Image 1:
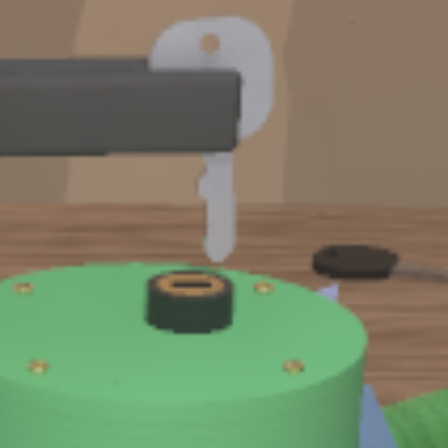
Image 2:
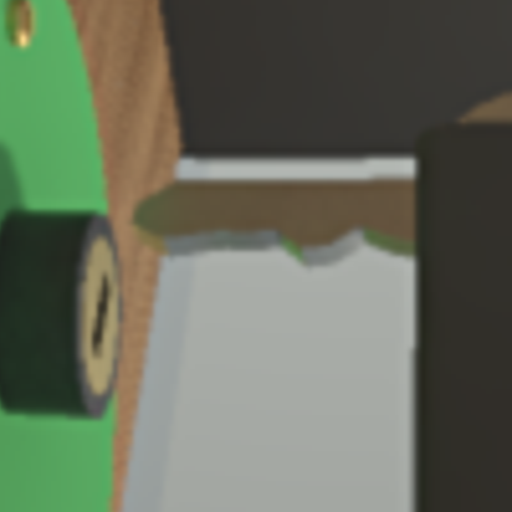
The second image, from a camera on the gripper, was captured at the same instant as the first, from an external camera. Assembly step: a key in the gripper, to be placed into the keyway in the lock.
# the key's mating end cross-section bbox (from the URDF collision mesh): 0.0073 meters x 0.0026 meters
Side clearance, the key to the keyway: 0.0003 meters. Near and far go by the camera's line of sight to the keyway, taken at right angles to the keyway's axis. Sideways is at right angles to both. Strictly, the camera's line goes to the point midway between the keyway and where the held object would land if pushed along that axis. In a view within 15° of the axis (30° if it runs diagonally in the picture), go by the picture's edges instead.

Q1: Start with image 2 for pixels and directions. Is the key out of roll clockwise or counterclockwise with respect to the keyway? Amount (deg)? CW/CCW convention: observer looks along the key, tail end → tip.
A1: Hard to tell from this view: somewhere between 13° clockwise and 14° counterclockwise. I'd look again from closer, or from another side.

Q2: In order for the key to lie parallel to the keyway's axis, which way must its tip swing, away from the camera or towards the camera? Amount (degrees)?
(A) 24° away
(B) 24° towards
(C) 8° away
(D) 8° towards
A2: D

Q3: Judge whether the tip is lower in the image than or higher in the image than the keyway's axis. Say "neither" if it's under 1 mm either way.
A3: Higher

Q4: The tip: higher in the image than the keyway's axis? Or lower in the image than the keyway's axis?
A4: Higher
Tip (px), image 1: (216, 260)
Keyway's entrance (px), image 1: (190, 284)
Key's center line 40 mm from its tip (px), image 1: (209, 60)
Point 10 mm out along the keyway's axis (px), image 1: (193, 236)
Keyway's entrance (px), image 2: (100, 315)
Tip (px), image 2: (137, 223)
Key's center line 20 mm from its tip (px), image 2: (379, 223)
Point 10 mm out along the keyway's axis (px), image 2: (221, 319)
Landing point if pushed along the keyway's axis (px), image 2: (99, 221)
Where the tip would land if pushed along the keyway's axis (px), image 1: (215, 275)
